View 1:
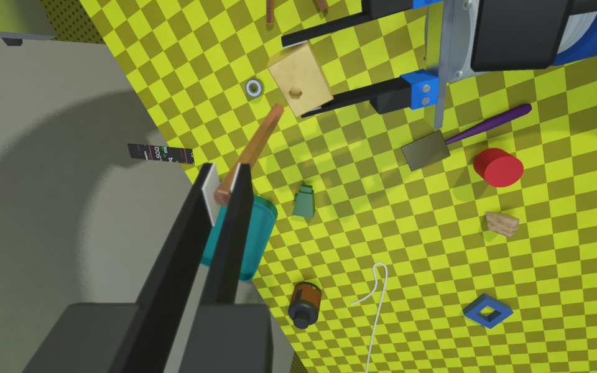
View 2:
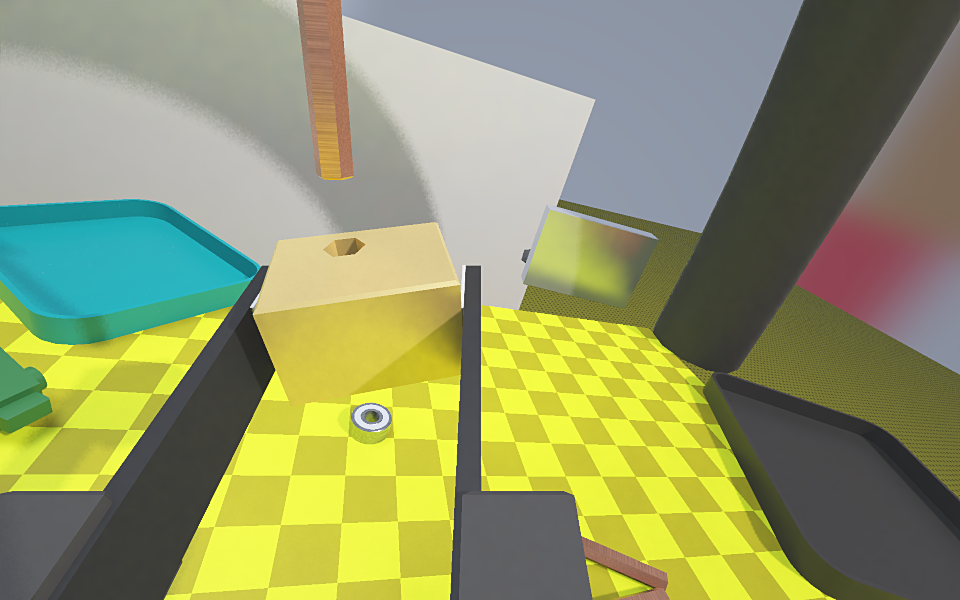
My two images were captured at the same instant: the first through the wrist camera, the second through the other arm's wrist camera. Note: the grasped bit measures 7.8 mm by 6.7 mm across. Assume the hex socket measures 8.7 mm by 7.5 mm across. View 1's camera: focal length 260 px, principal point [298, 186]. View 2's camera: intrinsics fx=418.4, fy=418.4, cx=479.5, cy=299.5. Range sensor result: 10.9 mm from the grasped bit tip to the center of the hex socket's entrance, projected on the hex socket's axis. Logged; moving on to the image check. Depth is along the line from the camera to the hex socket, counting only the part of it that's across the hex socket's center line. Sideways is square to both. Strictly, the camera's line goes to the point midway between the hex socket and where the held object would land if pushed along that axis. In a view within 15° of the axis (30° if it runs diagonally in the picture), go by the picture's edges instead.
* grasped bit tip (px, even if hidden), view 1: [278, 108]
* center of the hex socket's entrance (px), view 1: [295, 93]
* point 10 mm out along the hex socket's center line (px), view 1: [295, 99]
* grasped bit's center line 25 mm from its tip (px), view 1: [267, 126]
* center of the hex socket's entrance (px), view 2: [344, 246]
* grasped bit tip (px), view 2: [335, 177]
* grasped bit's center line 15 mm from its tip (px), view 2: [327, 99]
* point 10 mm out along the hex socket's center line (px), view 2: [333, 201]
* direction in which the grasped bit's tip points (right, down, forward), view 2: [-0.06, 0.89, 0.45]
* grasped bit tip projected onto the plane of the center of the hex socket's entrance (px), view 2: [345, 224]
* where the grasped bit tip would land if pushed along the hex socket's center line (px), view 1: [279, 101]
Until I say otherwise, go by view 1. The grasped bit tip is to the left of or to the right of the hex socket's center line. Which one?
left
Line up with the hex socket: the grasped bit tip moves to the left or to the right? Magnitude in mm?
9 mm right
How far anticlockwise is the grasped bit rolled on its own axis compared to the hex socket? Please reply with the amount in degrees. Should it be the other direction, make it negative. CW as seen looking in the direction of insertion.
-8
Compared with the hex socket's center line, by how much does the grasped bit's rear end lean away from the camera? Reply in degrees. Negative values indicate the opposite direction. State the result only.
-1
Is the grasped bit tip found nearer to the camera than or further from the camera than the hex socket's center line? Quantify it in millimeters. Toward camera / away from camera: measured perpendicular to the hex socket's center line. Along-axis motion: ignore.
6 mm further
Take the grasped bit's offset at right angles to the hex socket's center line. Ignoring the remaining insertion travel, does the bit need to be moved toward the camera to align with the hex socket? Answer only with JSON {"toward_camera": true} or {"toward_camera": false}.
{"toward_camera": true}
